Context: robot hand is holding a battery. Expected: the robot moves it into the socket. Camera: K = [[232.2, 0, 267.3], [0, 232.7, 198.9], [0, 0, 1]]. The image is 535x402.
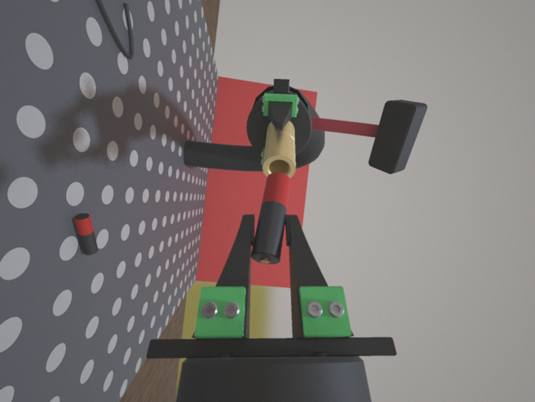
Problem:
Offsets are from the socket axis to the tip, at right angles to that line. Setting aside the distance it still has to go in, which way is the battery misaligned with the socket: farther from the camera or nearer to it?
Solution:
Nearer

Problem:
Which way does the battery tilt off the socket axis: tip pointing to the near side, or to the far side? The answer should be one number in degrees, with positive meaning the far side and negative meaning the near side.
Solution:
-8

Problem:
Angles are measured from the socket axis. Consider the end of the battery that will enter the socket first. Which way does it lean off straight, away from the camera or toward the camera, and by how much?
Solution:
Toward the camera, 8°

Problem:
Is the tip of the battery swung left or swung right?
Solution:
It's swung right.

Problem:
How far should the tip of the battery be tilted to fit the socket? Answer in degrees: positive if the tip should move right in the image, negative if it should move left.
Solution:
-5°

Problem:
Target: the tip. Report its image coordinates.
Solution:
[278, 179]

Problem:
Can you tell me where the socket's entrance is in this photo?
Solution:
[279, 169]

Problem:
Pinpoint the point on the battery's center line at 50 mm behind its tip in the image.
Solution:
[265, 259]

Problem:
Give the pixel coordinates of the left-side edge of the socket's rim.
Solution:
[268, 168]

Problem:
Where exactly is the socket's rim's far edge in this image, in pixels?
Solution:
[278, 176]

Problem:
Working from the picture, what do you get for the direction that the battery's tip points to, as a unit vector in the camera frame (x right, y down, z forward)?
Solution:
[0.16, -0.81, 0.57]

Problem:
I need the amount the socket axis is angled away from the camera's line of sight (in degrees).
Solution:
40°

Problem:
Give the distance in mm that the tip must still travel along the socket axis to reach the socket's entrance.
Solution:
27.5 mm

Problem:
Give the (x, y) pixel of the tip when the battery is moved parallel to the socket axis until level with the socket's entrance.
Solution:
[279, 152]

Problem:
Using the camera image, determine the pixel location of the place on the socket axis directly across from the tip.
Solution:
[277, 196]
